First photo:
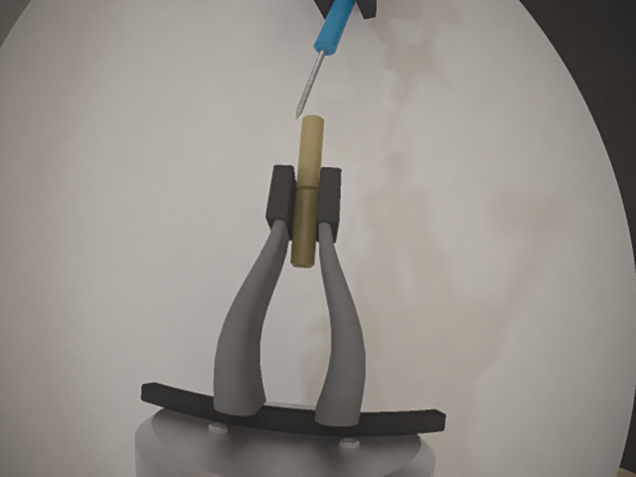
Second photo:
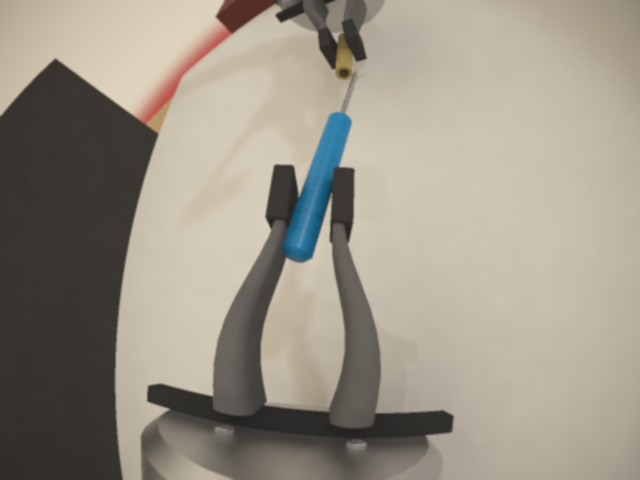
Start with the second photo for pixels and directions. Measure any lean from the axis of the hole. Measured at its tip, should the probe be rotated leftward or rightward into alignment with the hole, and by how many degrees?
Leftward, 11°
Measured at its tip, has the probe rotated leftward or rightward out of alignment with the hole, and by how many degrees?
Rightward, 11°
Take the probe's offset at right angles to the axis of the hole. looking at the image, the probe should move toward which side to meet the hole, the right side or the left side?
the left side
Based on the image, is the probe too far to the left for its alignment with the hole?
No
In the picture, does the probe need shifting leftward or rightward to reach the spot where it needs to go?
It needs shifting leftward.
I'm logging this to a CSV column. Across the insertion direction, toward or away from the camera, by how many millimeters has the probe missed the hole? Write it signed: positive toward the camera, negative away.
1
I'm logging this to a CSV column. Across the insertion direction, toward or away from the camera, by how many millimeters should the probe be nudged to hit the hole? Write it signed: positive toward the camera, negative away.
-1
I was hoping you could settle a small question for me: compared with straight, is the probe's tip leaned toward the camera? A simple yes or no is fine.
Yes
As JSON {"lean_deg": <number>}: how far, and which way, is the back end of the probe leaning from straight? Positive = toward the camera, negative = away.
{"lean_deg": -6}
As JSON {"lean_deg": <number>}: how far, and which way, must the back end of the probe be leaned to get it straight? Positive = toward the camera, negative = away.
{"lean_deg": 6}
